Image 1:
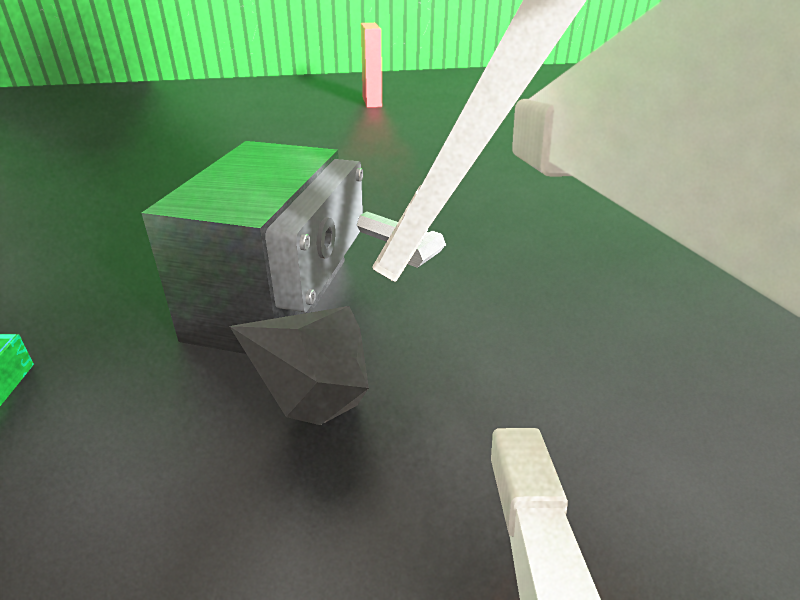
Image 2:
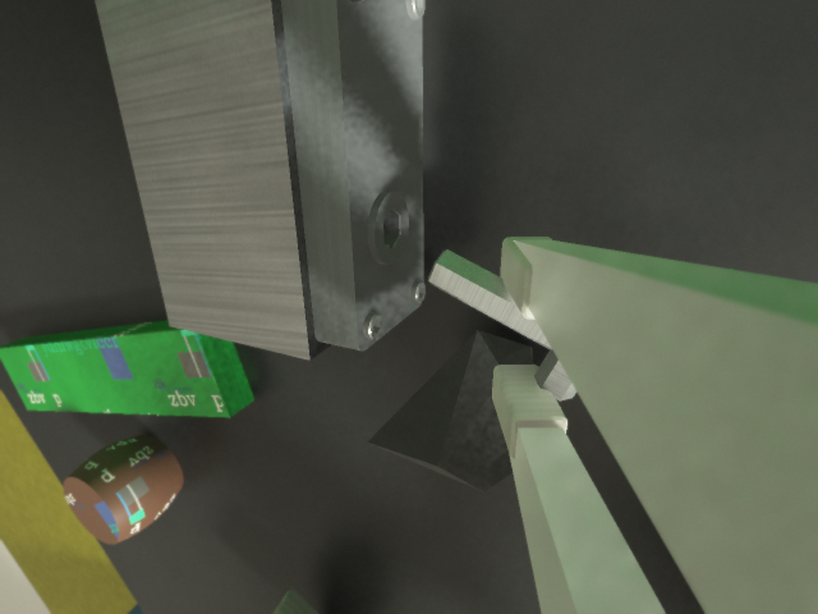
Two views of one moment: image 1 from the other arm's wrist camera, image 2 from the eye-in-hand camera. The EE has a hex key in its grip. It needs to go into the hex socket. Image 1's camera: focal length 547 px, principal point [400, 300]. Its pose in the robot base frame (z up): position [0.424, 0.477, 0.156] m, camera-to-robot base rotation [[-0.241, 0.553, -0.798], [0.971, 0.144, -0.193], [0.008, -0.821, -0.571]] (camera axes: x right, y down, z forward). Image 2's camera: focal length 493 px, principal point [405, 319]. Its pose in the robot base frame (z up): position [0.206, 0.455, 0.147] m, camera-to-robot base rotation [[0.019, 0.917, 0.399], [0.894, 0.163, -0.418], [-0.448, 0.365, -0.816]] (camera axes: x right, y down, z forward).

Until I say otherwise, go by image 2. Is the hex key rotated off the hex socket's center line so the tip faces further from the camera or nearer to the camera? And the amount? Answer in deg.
7 degrees nearer
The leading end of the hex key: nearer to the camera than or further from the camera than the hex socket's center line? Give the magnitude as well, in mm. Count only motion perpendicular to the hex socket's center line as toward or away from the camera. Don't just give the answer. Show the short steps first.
Image 2: tip at [437, 266], hex socket at [392, 228]
Image 1: tip at [362, 221], hex socket at [328, 238]
Let g be the gap along the axis, d the offset away from image 2's camera, and s the offset downward in image 2
s ≈ 7.0 mm
In image 2 it looks 9.8 mm out along the axis: 0.89 g + 0.46 d - 0.02 s = 9.8
In image 1 it looks -8.4 mm across the axis (down is positive): 0.97 d + 0.23 s = -8.4
Solving: g = 16.5 mm, d = -10.3 mm
Answer: 10.3 mm nearer
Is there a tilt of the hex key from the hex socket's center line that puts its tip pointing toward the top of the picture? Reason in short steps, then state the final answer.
Tip at [437, 266]
10 mm back along its center line: [479, 289]
If it were straight, that would be at [483, 272]
The difference has a component of 17.7 px toward the bottom of the picture
At about 5.04 px/mm, that's 17.7 / 5.04 = 3.5 mm
Its back end leans asin(3.5 / 10) = 20° that way, so its tip points toward the top of the picture
Answer: Yes
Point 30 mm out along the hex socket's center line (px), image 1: [397, 247]
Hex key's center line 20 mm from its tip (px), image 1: [403, 236]
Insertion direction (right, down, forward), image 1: [-0.97, -0.14, 0.19]
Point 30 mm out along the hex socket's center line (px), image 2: [518, 241]
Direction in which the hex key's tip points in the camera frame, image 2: [-0.84, -0.49, 0.23]
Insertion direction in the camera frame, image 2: [-0.89, -0.16, 0.42]
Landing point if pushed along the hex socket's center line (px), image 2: [368, 257]
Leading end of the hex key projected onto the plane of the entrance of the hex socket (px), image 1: [323, 216]
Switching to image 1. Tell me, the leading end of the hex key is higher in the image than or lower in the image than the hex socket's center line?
Higher
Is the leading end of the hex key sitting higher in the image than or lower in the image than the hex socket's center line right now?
Higher
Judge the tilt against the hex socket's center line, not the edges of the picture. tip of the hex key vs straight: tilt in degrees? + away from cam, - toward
+19°
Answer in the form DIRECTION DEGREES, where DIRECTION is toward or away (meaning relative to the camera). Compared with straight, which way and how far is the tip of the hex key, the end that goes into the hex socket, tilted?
away 19
